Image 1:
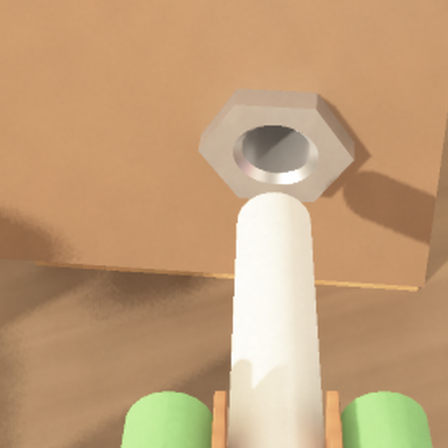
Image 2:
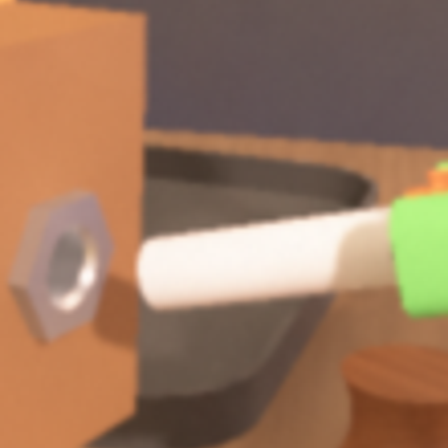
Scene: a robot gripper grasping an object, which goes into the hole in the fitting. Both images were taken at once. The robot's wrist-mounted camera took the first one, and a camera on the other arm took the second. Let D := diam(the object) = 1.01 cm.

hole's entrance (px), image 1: (275,155)
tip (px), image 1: (274,223)
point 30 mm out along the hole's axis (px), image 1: (256,328)
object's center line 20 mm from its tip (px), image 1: (274,318)
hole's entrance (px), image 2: (72,266)
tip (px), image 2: (156,274)
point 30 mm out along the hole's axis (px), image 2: (251,308)
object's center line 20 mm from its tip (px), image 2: (283,259)
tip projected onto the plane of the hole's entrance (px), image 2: (76,256)
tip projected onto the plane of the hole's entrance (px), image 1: (281,149)

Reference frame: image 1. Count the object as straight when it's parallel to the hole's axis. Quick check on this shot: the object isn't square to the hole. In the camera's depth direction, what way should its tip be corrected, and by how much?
Toward the camera, 17°

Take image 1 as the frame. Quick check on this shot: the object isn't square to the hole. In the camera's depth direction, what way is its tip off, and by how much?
Away from the camera, 17°

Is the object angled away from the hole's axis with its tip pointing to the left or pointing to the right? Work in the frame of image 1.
left

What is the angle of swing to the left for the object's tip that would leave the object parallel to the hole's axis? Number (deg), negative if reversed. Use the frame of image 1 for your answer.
-4

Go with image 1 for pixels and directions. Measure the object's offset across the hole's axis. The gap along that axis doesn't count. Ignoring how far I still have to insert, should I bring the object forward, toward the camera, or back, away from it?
I should bring it back.

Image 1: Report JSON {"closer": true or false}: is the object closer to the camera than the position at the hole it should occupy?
{"closer": true}
